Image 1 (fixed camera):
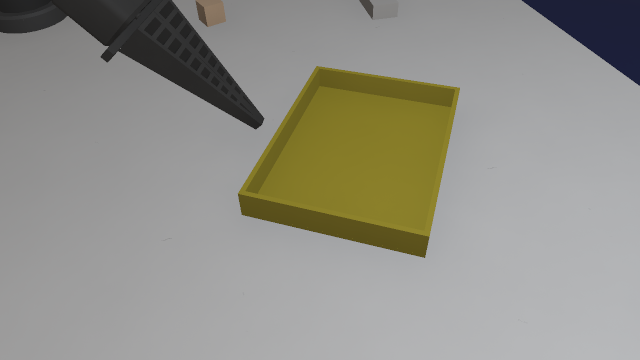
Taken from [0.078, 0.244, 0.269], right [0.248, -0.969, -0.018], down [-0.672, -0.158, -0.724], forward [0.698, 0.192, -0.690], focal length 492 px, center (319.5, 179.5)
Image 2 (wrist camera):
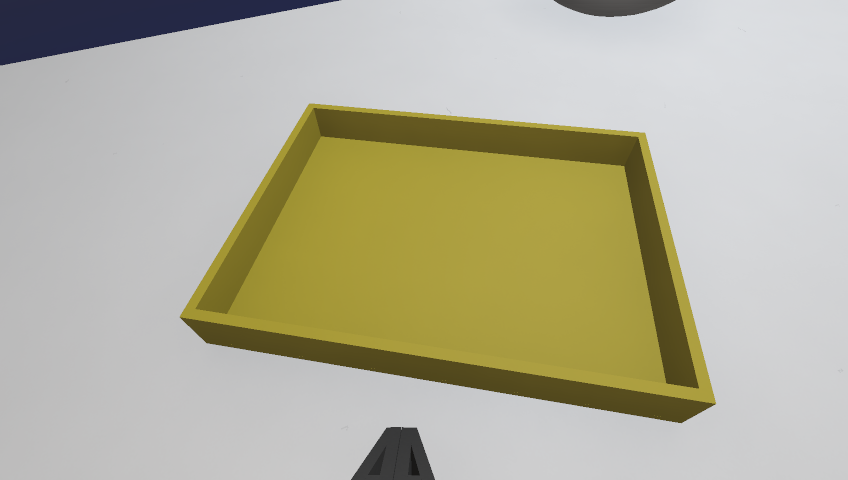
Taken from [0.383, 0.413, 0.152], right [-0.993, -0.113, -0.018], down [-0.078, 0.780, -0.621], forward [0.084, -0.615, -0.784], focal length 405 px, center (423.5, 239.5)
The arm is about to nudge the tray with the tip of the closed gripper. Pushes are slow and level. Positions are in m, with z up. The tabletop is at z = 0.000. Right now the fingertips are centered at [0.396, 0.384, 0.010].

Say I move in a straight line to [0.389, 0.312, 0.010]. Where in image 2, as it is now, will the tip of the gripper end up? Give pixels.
[444, 261]

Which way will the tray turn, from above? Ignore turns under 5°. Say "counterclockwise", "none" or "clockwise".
none
